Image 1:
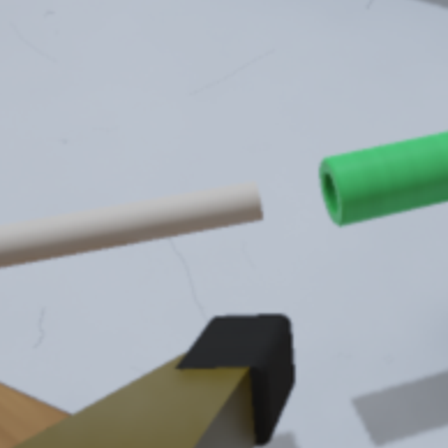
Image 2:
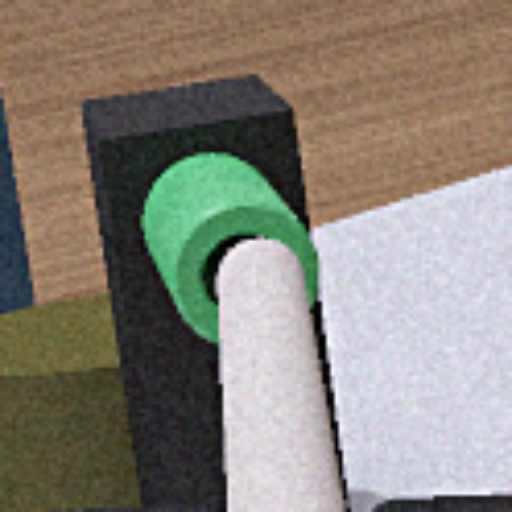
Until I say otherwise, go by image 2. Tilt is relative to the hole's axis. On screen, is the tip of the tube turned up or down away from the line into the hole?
up

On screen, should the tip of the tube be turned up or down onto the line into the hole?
down

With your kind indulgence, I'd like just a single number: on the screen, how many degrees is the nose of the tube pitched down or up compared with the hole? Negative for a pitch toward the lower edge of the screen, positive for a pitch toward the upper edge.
+2°

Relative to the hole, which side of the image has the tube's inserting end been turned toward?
Right

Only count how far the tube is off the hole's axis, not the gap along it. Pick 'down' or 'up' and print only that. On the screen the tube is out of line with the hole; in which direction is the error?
up
